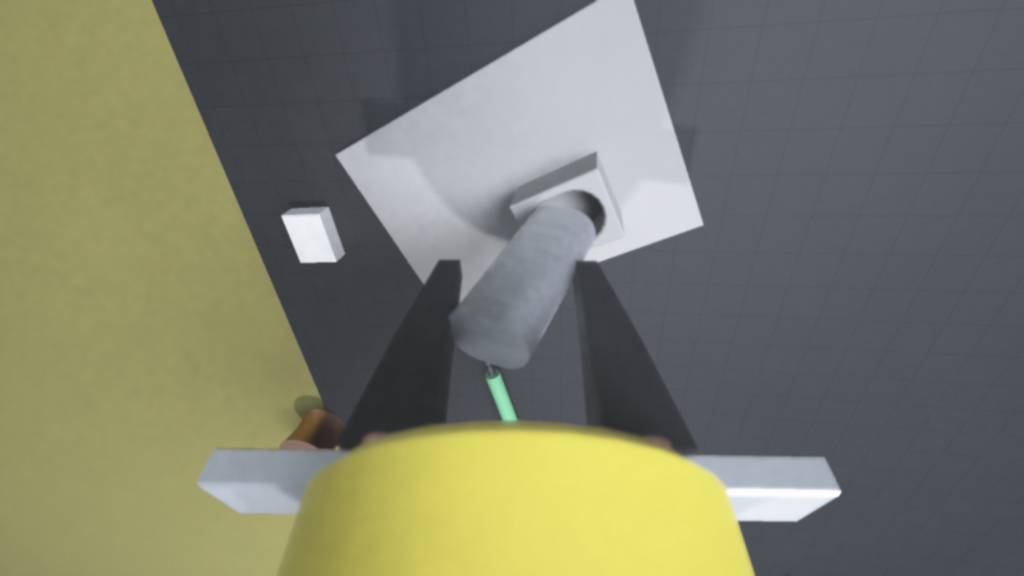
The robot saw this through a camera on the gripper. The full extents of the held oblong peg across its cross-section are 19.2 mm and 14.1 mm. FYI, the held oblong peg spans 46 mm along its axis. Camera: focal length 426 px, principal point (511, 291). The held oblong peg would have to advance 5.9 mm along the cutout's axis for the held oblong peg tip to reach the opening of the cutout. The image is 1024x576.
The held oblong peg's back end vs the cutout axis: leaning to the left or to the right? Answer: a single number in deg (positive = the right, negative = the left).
-15
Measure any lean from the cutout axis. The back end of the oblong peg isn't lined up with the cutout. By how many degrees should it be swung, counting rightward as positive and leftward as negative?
+15°
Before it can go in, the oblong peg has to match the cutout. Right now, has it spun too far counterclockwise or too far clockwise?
clockwise
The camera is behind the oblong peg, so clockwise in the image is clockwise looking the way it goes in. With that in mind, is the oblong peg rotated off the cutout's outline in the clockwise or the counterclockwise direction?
It's rotated off in the clockwise direction.
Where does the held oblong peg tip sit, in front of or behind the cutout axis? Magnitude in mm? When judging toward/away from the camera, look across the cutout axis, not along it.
in front, 0.3 mm
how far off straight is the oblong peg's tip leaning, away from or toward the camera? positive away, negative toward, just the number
-9°
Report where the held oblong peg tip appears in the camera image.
(562, 229)
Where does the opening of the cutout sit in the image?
(566, 222)
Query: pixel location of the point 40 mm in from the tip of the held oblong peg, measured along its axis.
(499, 322)
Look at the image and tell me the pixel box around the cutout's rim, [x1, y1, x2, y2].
[530, 190, 604, 250]
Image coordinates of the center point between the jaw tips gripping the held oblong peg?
(517, 268)
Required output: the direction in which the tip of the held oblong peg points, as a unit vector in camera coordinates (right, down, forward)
[0.42, -0.60, 0.68]
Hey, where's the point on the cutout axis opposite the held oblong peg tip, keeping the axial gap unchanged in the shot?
(565, 230)
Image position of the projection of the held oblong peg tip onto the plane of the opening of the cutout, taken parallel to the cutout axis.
(563, 220)
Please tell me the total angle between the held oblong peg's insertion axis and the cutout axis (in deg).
18°
